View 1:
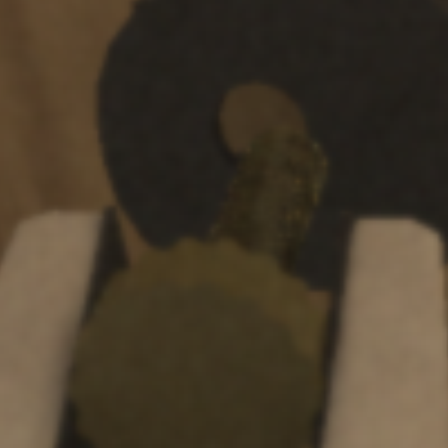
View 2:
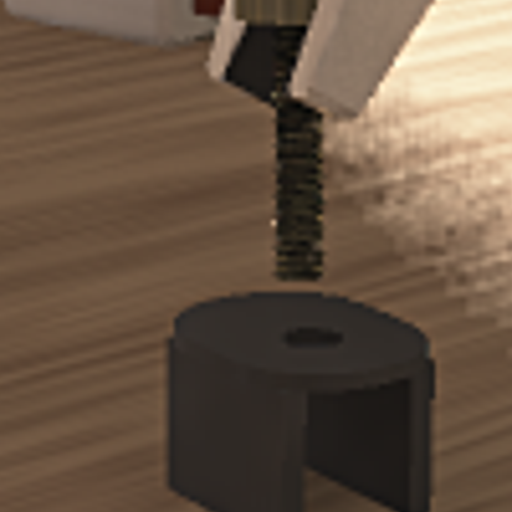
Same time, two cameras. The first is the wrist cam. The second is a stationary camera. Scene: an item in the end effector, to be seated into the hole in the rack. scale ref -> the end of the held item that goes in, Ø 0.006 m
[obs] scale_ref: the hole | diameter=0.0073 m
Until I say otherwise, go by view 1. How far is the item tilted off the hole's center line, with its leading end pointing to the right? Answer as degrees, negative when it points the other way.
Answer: -7.7

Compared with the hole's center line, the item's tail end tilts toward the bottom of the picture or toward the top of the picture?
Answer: Down

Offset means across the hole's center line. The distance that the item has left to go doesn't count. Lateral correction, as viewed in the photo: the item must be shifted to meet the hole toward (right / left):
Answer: Left
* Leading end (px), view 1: [285, 165]
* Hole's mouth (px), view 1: [259, 131]
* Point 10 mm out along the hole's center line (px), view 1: [217, 174]
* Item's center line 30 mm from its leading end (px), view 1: [210, 354]
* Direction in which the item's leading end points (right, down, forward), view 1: [0.08, -0.41, 0.91]
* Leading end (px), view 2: [299, 278]
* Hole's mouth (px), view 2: [310, 338]
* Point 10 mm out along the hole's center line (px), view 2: [312, 253]
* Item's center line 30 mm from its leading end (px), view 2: [298, 13]
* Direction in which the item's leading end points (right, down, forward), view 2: [-0.01, 0.99, 0.15]
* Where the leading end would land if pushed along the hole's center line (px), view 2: [298, 328]
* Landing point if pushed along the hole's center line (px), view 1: [308, 139]

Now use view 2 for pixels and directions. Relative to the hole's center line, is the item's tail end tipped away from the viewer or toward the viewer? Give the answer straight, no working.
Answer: Away

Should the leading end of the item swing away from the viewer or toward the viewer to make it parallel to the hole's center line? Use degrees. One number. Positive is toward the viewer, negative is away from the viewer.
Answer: -8.2
